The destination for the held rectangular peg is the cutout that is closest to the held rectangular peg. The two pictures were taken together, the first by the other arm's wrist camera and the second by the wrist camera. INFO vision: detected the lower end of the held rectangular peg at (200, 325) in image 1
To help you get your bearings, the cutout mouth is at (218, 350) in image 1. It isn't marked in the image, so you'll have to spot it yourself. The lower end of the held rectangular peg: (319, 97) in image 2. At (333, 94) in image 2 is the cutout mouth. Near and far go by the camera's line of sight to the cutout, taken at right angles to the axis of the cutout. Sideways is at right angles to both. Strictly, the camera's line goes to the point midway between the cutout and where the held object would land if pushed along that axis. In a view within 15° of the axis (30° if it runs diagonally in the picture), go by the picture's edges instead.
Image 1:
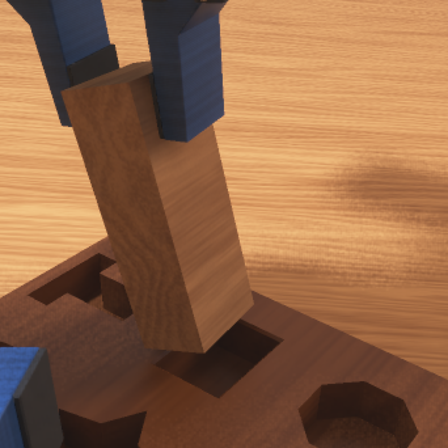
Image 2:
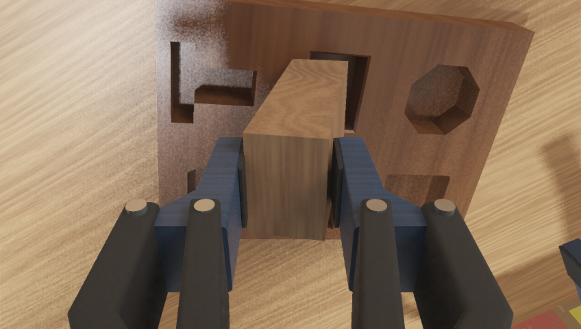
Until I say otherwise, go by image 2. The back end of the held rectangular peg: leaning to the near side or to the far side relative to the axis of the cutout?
Near side

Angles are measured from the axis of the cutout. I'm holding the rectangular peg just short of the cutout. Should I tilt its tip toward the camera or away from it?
Toward the camera.

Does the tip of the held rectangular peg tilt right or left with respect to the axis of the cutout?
Right

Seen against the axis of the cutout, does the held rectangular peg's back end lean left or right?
Left

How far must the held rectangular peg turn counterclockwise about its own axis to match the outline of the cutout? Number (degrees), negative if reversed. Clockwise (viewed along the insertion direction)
-7.3

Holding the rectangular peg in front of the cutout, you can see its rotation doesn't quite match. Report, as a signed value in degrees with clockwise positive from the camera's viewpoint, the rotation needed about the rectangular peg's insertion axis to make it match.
+7.3 degrees

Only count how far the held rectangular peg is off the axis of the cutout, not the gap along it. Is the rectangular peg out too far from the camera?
No

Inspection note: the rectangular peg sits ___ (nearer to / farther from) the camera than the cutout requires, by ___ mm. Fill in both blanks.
Nearer to, 5.2 mm

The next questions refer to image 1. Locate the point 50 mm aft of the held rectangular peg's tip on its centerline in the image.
(159, 176)

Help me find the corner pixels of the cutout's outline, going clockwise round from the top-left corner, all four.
(154, 362), (219, 311), (280, 340), (218, 396)

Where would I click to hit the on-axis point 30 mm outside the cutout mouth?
(221, 275)

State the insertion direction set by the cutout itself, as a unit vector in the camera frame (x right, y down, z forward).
[-0.07, 0.73, 0.68]

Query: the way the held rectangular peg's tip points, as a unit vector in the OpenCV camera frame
[0.19, 0.83, 0.52]

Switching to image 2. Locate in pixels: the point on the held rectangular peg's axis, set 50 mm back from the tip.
(301, 146)

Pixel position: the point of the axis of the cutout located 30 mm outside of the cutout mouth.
(350, 122)

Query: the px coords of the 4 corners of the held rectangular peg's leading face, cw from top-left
(292, 58), (348, 61), (344, 134), (292, 130)

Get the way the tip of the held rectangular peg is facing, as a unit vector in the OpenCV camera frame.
[0.17, -0.45, 0.87]

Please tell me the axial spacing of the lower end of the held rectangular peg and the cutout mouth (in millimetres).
6.4 mm

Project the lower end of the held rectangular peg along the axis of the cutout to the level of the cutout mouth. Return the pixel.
(316, 92)

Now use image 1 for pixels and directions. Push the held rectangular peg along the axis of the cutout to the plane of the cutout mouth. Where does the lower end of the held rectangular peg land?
(200, 340)

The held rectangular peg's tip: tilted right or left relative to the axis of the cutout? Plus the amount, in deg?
Right, 14.6°

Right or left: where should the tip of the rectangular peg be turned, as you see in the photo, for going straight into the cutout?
left
